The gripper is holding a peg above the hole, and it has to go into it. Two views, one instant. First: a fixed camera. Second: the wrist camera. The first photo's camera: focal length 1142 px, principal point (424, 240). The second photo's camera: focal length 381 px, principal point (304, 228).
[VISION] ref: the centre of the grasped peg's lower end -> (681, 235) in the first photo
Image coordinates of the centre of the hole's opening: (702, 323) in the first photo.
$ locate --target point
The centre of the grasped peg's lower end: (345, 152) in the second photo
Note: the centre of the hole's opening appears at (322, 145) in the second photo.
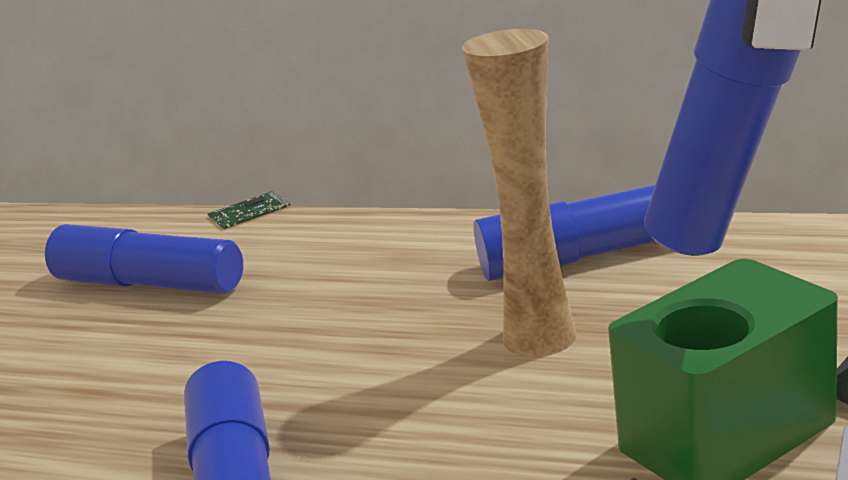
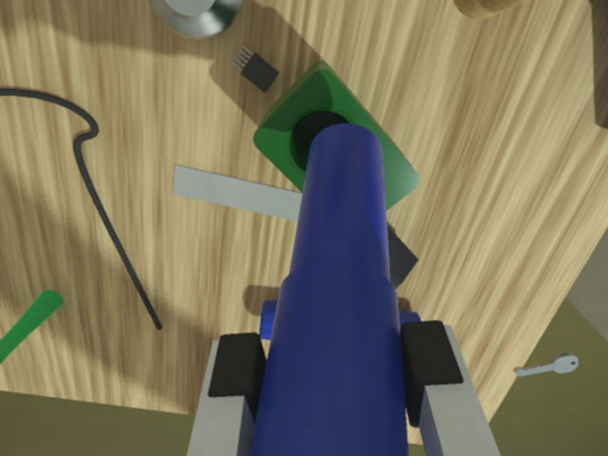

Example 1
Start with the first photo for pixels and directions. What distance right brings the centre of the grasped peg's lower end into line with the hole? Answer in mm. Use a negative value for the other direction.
+6

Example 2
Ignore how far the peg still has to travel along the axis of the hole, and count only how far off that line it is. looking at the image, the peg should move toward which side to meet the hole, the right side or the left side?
the right side

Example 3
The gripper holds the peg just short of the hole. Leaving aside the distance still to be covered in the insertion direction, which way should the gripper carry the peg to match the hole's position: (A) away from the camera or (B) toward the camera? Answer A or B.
B

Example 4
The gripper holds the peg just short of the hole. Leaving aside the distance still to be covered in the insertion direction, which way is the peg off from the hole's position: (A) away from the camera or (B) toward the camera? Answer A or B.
A

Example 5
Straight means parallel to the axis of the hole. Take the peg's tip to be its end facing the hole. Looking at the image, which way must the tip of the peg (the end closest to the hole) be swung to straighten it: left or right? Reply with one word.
right

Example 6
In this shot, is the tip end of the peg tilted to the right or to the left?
It's tilted to the left.

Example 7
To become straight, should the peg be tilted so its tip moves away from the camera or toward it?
It should be tilted so its tip moves toward the camera.

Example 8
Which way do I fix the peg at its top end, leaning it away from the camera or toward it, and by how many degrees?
Away from the camera, 5°
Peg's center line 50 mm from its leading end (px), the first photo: (724, 112)
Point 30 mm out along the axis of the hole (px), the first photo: (699, 249)
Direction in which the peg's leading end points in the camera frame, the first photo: [-0.16, 0.82, 0.55]
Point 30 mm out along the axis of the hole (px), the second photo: (324, 165)
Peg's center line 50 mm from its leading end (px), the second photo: (340, 248)
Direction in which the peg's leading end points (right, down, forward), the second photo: [0.11, -0.72, 0.69]
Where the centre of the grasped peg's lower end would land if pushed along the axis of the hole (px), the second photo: (340, 133)
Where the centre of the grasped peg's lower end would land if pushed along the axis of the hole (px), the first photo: (685, 312)

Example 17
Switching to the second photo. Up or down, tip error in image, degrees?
Up 19°
